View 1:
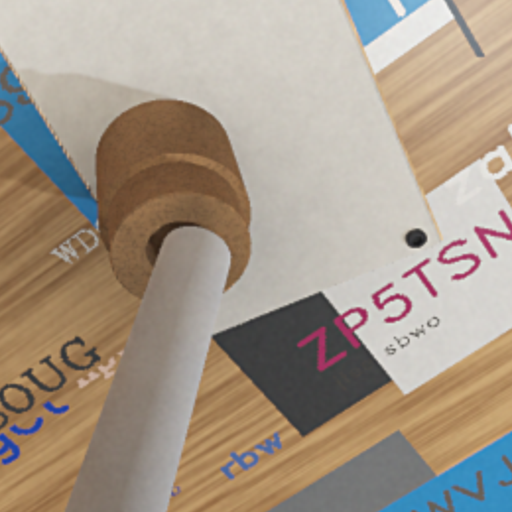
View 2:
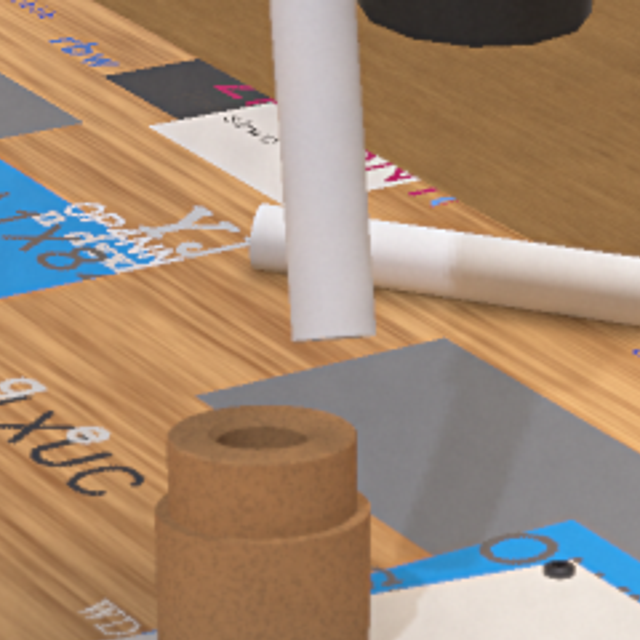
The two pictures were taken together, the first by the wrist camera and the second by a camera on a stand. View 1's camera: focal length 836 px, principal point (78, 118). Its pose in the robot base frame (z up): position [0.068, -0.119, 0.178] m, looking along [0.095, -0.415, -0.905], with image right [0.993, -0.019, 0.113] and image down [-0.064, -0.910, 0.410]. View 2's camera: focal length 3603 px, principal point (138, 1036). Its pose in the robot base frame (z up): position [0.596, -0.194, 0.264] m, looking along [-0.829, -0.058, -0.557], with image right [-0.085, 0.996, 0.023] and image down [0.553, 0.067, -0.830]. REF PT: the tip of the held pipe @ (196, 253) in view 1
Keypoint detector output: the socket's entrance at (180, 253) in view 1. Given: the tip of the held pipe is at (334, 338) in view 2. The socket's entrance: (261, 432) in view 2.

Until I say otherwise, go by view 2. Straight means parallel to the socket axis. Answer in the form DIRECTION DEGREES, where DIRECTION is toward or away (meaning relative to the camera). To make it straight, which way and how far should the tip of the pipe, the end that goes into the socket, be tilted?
away 19
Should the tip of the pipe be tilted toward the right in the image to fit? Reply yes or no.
no
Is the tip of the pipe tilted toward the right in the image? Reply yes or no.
yes
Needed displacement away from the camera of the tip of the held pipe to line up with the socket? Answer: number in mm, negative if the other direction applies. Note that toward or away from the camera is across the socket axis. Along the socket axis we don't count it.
1.2
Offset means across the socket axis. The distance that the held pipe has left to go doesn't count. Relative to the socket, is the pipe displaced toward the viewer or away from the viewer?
Toward the viewer
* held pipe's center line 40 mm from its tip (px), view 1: (138, 438)
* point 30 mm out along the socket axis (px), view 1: (200, 362)
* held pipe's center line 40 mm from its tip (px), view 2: (316, 57)
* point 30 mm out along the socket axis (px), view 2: (260, 232)
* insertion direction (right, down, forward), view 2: [0.02, 0.89, 0.46]
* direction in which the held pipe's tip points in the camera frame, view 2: [0.07, 0.99, 0.14]
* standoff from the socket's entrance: 14.6 mm
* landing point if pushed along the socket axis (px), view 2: (334, 434)
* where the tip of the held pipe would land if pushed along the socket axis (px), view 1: (186, 207)
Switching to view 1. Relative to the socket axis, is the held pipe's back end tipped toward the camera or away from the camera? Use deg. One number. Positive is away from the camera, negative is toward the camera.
1
